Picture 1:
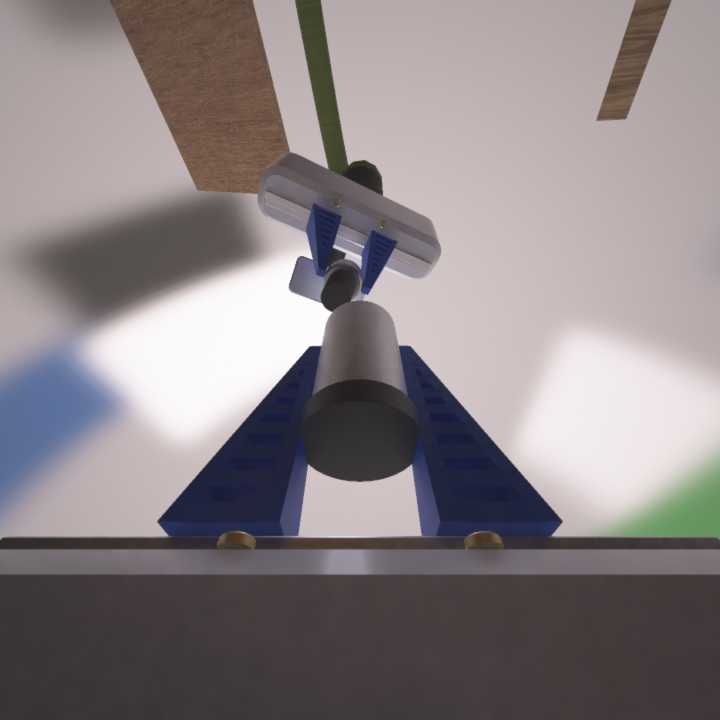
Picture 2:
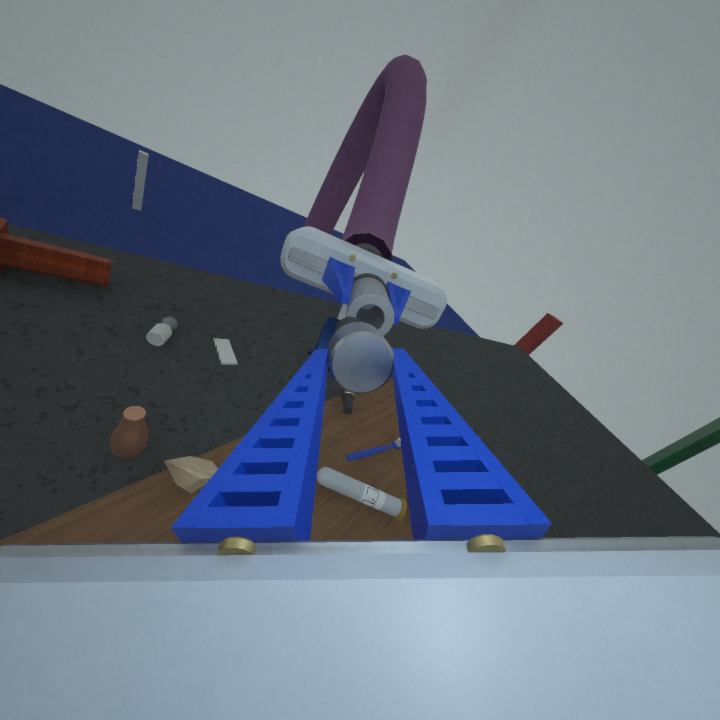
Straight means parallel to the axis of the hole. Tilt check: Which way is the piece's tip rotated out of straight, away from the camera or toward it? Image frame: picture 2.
The tip is rotated 7° away from the camera.
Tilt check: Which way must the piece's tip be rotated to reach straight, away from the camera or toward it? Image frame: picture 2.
The tip must be rotated 7° toward the camera.
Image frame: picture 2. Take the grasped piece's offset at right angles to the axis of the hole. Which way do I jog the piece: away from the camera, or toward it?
away
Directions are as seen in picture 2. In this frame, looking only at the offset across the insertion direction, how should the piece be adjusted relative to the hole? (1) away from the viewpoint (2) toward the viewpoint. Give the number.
1
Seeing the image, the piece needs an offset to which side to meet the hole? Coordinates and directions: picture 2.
The right
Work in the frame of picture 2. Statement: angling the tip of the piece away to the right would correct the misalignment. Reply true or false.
true
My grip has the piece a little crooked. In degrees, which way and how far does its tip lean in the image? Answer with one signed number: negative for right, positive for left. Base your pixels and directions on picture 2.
6°
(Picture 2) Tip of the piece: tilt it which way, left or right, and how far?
6° to the right
